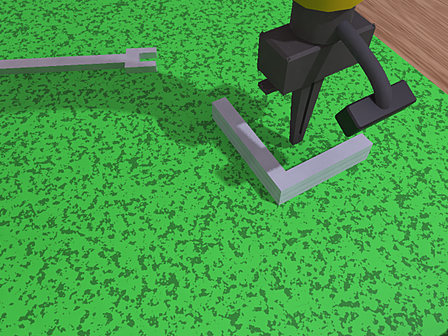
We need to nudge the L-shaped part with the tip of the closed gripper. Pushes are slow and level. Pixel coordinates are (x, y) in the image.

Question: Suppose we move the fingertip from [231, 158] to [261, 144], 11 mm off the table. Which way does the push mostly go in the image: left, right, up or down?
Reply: right

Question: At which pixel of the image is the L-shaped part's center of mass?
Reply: [282, 154]

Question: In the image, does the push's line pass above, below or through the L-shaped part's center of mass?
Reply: Above it

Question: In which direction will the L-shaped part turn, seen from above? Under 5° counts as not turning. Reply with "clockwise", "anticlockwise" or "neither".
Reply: clockwise
